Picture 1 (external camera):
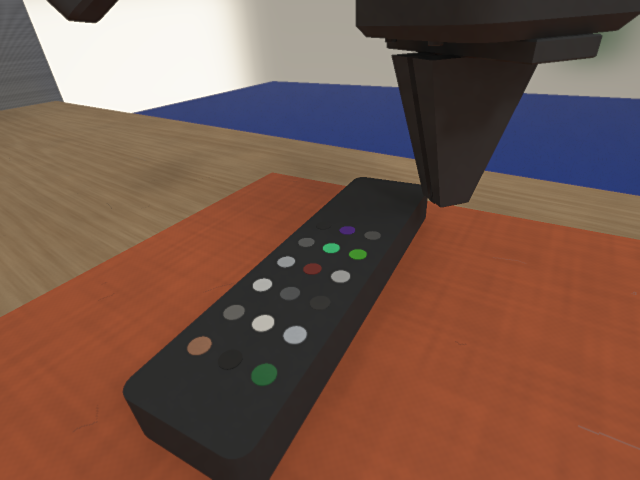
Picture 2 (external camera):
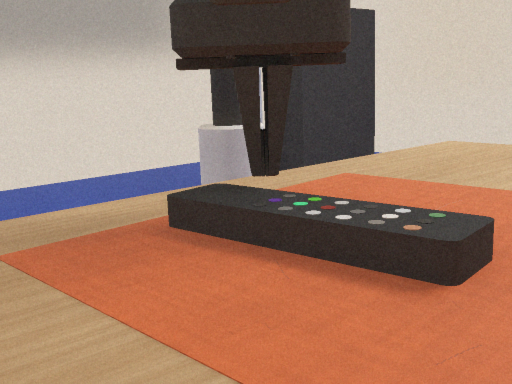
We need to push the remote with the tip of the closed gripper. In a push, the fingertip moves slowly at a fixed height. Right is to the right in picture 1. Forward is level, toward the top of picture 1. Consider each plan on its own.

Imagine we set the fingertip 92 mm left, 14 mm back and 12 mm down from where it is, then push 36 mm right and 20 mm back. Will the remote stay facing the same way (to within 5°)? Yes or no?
Yes

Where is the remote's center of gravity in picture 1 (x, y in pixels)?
(327, 270)

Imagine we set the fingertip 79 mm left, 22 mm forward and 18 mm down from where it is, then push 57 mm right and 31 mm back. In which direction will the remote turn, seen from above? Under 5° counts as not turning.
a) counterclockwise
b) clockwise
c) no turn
b

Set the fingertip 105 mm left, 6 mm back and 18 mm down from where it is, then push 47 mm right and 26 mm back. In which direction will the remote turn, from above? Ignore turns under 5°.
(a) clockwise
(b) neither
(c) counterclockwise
b

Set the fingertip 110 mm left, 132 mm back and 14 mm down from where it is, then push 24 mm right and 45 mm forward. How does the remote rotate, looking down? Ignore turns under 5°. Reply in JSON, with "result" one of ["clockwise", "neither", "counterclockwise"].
{"result": "neither"}
